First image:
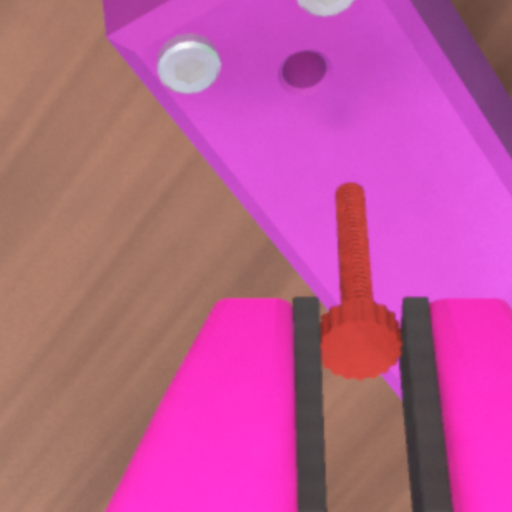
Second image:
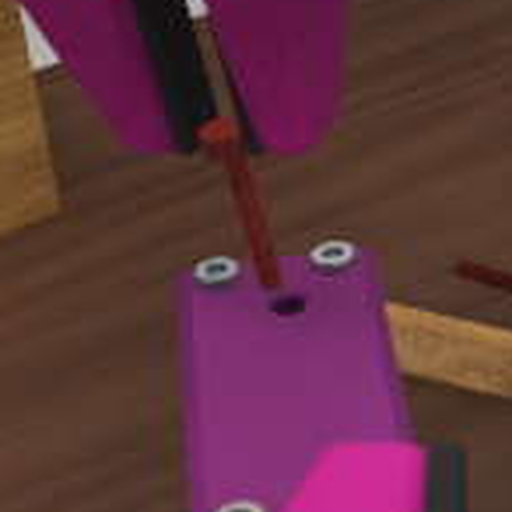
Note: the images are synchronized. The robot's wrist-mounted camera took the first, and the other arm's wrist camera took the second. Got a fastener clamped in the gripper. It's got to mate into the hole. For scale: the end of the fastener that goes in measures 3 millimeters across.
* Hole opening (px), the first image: (305, 73)
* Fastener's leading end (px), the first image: (349, 193)
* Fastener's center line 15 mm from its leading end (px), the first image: (356, 299)
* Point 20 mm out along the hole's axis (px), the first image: (340, 201)
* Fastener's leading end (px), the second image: (272, 285)
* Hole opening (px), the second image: (288, 303)
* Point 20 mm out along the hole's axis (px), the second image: (268, 165)
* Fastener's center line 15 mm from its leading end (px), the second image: (241, 176)
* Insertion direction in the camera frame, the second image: [0.06, 0.85, 0.53]
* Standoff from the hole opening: 8.5 mm
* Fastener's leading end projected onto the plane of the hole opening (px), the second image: (280, 344)
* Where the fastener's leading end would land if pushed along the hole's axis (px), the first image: (334, 140)
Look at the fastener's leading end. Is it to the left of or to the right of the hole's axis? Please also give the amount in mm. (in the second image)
1.6 mm left
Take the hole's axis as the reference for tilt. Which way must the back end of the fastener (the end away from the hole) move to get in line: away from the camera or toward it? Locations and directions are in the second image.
Toward it
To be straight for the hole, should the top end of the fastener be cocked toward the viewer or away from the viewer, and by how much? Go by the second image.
Toward the viewer, 4°
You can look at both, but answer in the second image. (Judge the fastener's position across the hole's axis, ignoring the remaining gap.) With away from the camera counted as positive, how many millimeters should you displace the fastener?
8.9 mm
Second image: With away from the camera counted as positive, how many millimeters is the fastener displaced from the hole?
-8.9 mm
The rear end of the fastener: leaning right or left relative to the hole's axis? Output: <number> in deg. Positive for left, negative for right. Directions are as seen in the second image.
7
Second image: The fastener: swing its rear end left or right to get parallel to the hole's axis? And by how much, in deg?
7 degrees right
